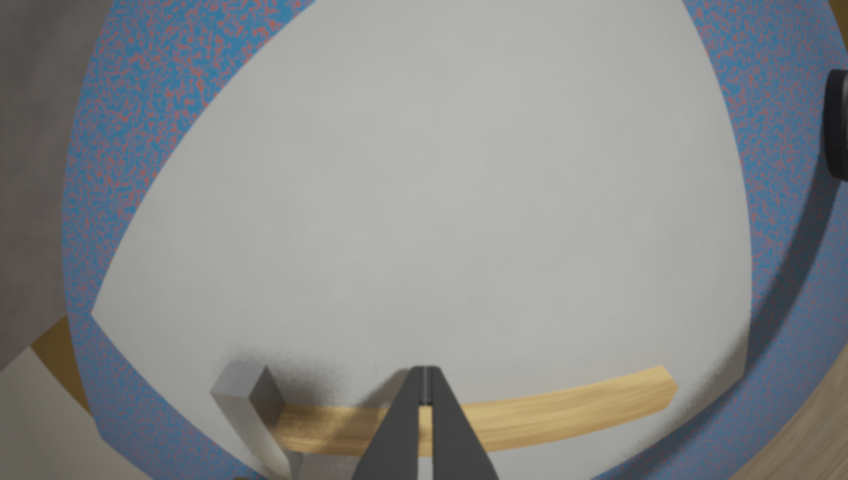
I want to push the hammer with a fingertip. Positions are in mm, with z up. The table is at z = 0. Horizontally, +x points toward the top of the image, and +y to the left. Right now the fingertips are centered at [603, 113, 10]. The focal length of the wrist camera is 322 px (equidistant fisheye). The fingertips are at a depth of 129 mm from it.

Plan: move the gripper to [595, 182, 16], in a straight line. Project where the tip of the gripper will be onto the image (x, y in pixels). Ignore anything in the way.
[275, 379]

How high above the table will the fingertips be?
16 mm

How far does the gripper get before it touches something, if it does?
All the way
